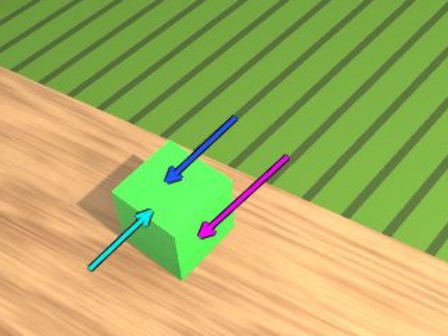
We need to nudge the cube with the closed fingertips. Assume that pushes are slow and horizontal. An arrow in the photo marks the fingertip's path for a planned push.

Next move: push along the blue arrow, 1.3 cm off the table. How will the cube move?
It slides, and turns counterclockwise by about 30° (seen from above).
